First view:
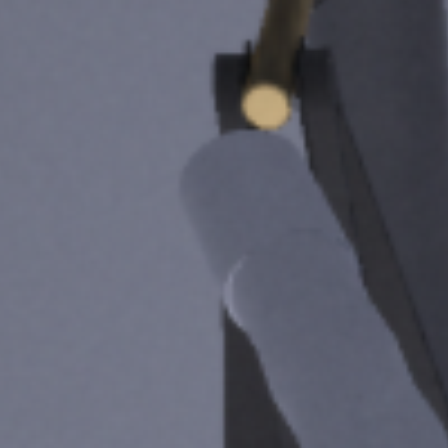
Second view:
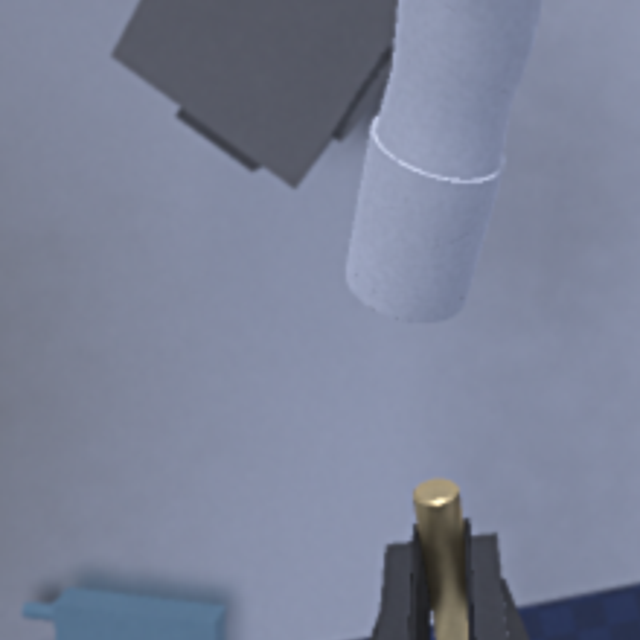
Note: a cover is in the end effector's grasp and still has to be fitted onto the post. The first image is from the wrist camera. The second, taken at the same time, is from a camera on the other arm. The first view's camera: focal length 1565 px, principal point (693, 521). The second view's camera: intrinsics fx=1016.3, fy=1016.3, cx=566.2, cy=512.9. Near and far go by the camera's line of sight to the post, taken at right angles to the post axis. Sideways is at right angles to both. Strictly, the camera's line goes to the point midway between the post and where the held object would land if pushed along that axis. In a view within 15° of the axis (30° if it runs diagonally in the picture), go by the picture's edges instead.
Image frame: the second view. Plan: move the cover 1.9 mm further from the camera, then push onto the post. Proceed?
Not yet. That move goes the wrong way. Swing the cover's back end 18° to the left and 17° further from the camera, pivoting on its leading end. Move the cover 1.9 mm nearer to the camera. Then guide it straight on.

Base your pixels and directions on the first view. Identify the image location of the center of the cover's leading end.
(243, 183)

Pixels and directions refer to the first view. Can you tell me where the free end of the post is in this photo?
(266, 108)

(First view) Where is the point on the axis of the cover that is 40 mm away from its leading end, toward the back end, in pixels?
(358, 416)

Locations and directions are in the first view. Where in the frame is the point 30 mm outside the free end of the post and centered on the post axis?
(244, 206)

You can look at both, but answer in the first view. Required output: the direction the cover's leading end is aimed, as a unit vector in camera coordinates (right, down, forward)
[-0.45, -0.70, 0.55]

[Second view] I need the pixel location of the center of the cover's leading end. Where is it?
(406, 285)

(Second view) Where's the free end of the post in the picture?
(435, 489)

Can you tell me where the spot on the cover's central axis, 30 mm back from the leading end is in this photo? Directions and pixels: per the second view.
(462, 44)

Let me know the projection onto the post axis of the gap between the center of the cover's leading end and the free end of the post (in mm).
28.0 mm

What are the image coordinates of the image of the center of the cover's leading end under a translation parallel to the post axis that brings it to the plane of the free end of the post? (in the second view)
(435, 482)

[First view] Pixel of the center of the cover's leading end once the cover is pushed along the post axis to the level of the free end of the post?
(264, 94)
